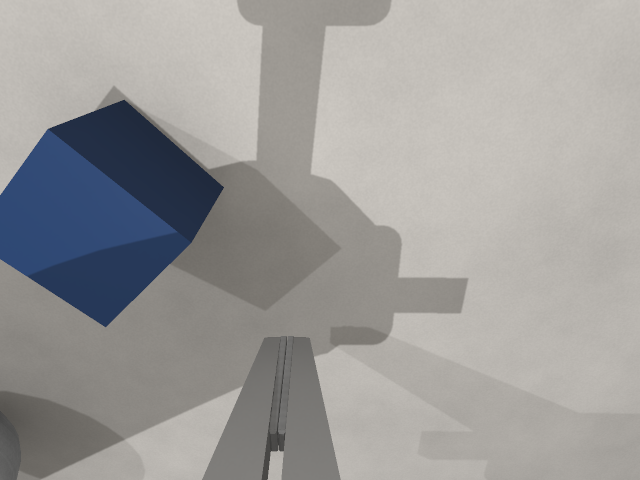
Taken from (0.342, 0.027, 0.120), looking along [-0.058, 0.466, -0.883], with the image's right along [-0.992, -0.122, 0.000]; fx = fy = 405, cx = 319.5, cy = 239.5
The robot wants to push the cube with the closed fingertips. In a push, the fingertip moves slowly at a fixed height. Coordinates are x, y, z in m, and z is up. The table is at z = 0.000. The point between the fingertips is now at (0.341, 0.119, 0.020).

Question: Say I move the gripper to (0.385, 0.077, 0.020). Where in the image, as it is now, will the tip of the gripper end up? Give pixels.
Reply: (138, 209)

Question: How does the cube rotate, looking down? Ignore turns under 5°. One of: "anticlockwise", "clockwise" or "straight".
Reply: anticlockwise

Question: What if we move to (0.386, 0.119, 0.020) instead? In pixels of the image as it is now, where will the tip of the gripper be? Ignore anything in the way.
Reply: (145, 330)

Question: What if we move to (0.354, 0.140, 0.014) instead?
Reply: (248, 373)

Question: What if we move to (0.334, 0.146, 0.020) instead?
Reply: (299, 402)

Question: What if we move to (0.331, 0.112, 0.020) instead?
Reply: (319, 328)

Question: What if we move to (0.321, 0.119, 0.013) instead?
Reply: (346, 336)
